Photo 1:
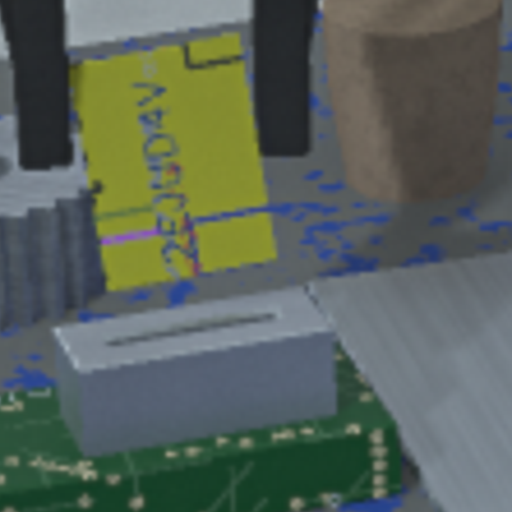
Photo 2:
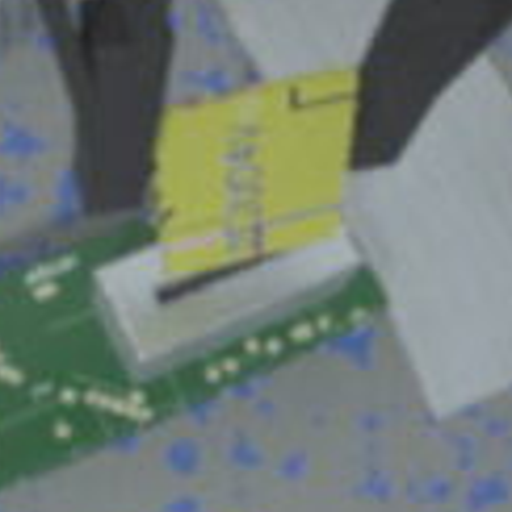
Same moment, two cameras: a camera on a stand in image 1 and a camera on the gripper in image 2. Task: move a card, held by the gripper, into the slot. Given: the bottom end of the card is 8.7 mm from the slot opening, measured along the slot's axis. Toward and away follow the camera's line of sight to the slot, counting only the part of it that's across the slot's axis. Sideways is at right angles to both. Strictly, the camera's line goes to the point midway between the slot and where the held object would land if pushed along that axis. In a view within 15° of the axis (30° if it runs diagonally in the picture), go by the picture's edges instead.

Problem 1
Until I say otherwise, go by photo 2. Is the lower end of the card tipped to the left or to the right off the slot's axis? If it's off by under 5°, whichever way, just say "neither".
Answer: Right

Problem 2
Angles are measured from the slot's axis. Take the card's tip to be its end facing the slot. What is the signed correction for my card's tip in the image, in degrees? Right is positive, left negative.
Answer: -13.1°

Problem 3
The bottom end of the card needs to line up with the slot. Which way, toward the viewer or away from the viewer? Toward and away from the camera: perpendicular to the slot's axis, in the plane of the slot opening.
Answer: Away

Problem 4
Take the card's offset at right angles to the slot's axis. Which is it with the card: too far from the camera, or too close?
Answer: Too close to the camera, 1.2 mm.

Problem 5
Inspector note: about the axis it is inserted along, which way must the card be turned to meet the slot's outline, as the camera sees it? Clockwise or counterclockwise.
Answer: counterclockwise

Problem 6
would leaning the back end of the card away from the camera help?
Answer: no

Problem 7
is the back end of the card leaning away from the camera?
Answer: yes
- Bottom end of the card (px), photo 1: (192, 275)
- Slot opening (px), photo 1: (192, 326)
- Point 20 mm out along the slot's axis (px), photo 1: (185, 195)
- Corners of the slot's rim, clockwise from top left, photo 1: (106, 336), (273, 308), (278, 316), (110, 344)
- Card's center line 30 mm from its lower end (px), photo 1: (155, 63)
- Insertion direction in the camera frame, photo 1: [0.08, 0.85, 0.52]
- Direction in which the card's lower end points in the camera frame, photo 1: [0.19, 0.93, 0.31]
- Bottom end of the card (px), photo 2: (250, 252)
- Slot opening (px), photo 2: (233, 263)
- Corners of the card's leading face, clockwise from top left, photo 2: (163, 266), (331, 226), (336, 238), (167, 279)
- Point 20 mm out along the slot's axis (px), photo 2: (260, 204)
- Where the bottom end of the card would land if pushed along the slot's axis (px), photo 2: (239, 275)
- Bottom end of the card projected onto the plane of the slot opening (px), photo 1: (195, 332)
